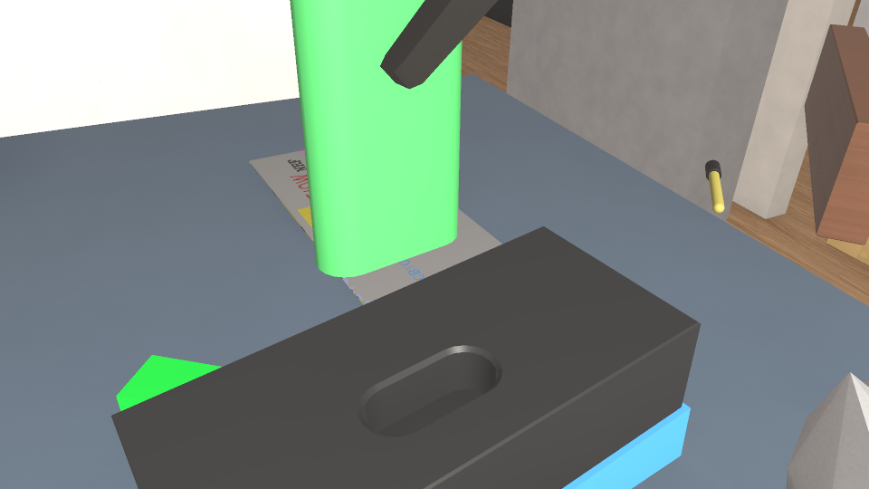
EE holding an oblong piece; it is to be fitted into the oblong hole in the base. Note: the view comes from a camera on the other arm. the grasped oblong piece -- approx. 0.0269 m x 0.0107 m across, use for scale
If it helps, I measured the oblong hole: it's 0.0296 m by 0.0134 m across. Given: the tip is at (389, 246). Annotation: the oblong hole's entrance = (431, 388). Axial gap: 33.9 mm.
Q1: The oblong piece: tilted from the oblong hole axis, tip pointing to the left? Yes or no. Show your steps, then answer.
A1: Tip at (389, 246)
30 mm back along its center line: (383, 74)
If it were straight, that would be at (373, 78)
The difference has a component of 9.5 px to the right
At about 6.67 px/mm, that's 9.5 / 6.67 = 1.4 mm
Its rear end leans asin(1.4 / 30) = 3° that way, so its tip points to the left
Answer: yes

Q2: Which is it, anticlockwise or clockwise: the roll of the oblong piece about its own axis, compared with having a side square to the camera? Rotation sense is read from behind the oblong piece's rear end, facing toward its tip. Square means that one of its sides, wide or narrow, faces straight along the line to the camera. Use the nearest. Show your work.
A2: Across its tip, its midline runs from (320, 269) to (450, 225)
Square to the camera, that would run from (312, 248) to (465, 243)
So it's rolled about 31° anticlockwise
Answer: anticlockwise

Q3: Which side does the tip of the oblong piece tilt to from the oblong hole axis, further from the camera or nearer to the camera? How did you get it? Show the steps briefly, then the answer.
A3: If it were straight, the oblong piece would be seen about 56° from end-on
It's seen about 60° from end-on
Its rear end leans 60 - 56 = 4° further from the camera, so its tip points nearer to the camera
Answer: nearer

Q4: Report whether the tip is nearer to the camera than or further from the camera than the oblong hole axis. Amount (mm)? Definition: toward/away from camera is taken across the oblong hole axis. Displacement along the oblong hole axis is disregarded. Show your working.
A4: Tip at (389, 246), oblong hole at (431, 388)
Gap along the axis ≈ 33.9 mm
Pushed straight in, it lands at (402, 385)
Its miss has a component of 4.9 px further from the camera
Scale that way ≈ 3.63 px/mm
Offset = 4.9 / 3.63 = 1.3 mm
Answer: further, 1.3 mm

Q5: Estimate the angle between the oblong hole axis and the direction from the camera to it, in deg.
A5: 44°

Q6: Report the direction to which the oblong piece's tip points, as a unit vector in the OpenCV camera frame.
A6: [0.00, 0.87, 0.50]

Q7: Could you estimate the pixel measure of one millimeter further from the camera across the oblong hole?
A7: 3.7
